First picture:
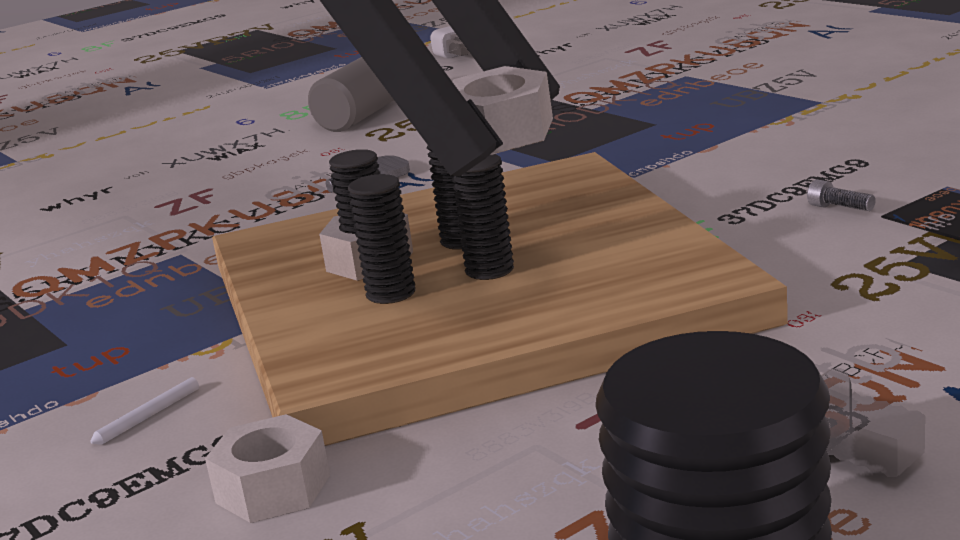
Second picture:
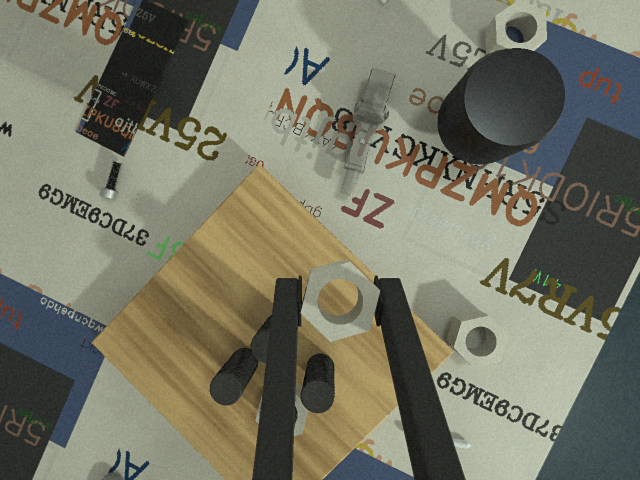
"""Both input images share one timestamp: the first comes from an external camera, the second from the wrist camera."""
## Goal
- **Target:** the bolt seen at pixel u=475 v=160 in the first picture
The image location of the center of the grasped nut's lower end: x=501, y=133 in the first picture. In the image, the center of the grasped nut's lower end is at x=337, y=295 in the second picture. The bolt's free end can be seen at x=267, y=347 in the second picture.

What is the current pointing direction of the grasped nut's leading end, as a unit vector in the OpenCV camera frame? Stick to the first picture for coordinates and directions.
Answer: [0.15, 0.88, 0.45]
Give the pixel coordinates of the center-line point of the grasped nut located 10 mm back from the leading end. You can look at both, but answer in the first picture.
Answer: x=496, y=98
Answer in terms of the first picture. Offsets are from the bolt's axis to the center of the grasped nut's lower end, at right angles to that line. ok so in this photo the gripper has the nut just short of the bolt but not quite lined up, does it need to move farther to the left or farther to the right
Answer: farther to the left
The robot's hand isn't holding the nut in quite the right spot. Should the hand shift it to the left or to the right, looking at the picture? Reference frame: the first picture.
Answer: It should shift it to the left.
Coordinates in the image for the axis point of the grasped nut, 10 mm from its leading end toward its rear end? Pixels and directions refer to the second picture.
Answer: x=339, y=299
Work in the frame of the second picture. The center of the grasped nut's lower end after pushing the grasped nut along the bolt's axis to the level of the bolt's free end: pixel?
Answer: x=337, y=286
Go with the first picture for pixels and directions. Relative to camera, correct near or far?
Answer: Far
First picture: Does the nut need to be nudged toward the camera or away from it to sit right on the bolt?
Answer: Away from it
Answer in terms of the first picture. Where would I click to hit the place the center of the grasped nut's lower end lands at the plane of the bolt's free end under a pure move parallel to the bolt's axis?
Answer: x=510, y=205
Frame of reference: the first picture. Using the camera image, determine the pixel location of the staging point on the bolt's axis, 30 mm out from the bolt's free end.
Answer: x=463, y=64
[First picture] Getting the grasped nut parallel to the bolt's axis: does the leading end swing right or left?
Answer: Left
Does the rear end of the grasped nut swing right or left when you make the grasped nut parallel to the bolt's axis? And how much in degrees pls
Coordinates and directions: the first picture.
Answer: Right, 2°
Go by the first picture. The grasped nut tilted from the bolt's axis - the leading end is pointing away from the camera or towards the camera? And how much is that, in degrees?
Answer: Away, 4°
